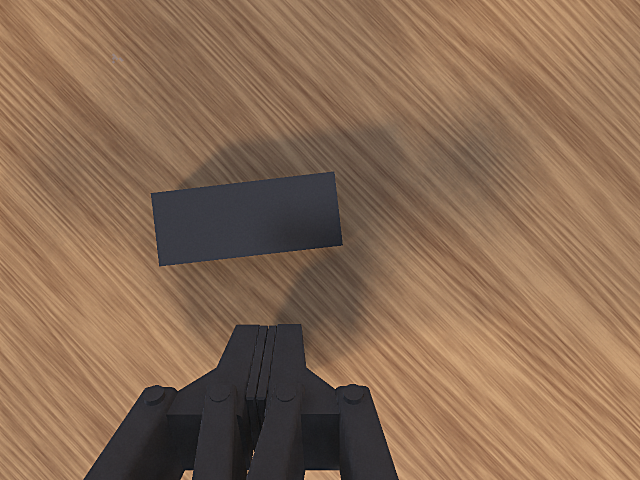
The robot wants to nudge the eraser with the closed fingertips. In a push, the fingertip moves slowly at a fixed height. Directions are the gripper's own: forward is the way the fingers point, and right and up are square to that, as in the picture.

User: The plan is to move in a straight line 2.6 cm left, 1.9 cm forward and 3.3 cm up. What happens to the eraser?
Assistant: It slides, and turns clockwise by about 35° (seen from above).

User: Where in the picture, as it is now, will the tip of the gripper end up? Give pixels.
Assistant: (182, 225)
